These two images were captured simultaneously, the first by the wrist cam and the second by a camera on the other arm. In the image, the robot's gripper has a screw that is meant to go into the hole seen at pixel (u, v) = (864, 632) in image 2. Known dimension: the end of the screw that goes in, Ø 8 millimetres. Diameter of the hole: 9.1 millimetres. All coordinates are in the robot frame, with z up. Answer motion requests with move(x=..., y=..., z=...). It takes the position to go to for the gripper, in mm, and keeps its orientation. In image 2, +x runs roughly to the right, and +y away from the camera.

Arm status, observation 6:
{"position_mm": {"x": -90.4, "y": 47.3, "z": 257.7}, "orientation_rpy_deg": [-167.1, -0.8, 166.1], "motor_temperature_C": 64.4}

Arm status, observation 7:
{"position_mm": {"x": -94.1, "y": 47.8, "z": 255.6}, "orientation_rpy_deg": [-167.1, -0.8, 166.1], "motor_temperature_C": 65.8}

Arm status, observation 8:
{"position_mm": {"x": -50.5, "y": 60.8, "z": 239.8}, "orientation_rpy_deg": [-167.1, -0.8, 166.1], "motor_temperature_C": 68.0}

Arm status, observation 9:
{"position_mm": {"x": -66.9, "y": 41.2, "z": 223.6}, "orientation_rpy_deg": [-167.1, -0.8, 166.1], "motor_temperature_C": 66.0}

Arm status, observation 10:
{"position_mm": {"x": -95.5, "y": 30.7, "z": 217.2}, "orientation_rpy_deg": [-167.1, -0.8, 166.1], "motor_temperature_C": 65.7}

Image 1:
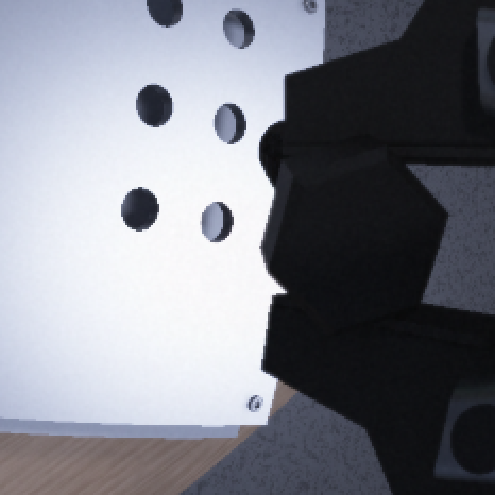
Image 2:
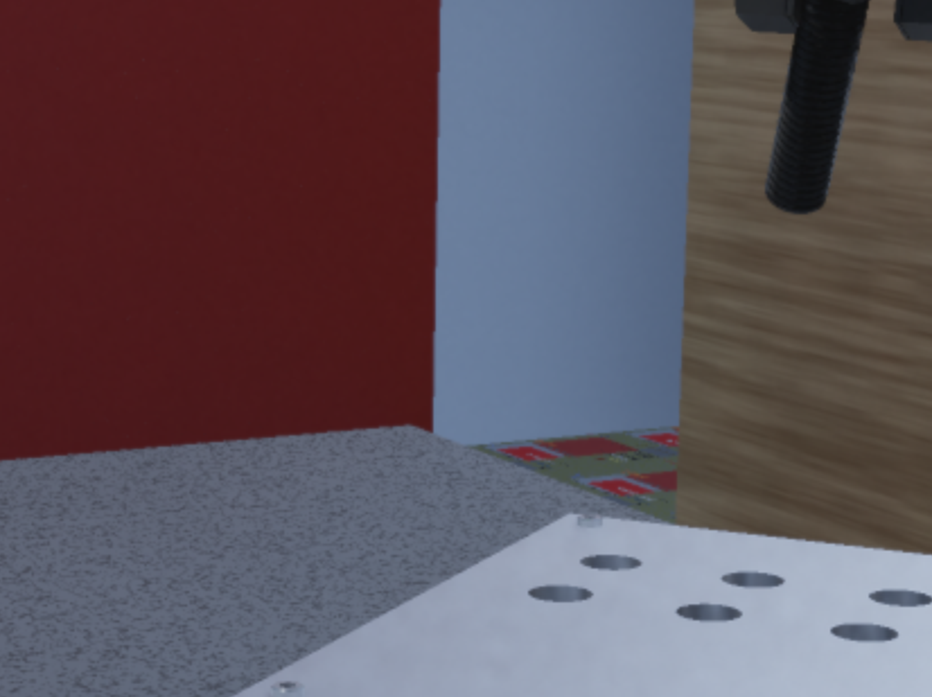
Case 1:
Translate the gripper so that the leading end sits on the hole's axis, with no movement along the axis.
move(x=-83.4, y=38.2, z=217.2)
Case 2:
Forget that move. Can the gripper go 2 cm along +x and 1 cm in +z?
move(x=-75.5, y=30.7, z=227.2)
